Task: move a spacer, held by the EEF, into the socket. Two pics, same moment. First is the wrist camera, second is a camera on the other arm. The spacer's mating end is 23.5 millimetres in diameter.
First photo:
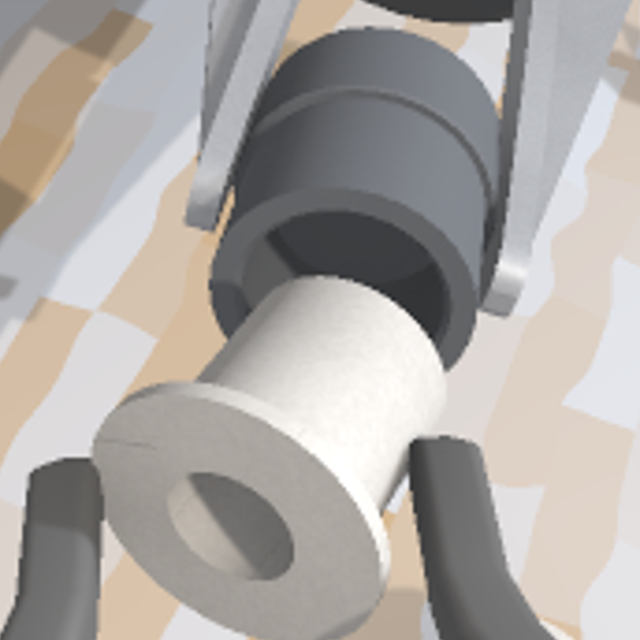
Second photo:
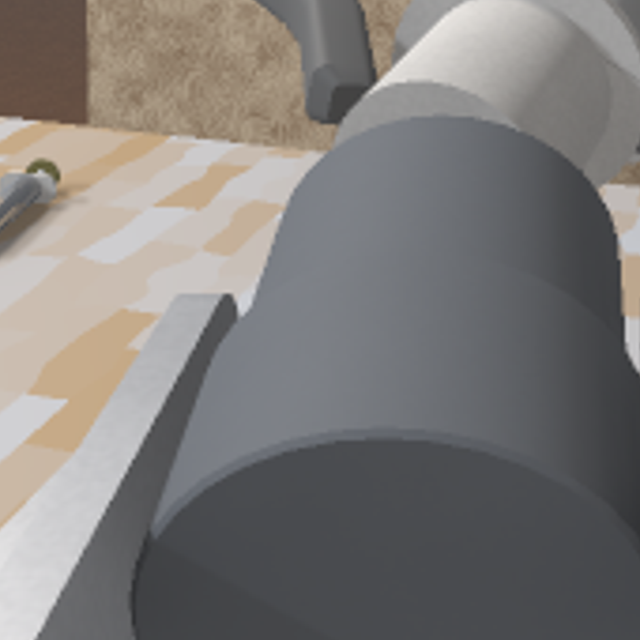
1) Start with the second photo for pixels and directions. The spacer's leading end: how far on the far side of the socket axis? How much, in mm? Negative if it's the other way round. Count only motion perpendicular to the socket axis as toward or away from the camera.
-0.3
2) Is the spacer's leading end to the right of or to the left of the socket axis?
Left
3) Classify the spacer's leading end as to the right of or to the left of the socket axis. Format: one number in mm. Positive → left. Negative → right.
2.1
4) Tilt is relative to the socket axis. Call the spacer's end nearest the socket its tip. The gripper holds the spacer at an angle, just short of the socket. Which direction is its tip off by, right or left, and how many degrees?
Left, 17 degrees
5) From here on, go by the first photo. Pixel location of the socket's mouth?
(341, 302)
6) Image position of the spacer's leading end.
(346, 367)
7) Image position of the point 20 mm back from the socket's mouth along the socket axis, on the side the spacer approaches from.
(315, 416)
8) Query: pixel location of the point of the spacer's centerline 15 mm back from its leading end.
(285, 451)
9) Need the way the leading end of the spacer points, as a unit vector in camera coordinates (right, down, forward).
[0.45, -0.66, 0.60]
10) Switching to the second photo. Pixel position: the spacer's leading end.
(438, 187)
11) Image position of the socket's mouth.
(449, 264)
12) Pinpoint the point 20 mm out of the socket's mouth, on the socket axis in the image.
(464, 150)
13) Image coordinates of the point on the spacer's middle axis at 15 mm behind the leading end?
(488, 122)
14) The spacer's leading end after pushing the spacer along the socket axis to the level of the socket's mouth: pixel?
(426, 258)
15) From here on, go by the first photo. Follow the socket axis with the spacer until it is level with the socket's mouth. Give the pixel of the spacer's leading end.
(359, 303)
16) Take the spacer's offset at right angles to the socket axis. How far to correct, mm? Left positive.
2.1 mm
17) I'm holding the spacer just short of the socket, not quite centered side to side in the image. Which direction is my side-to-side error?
Rightward.
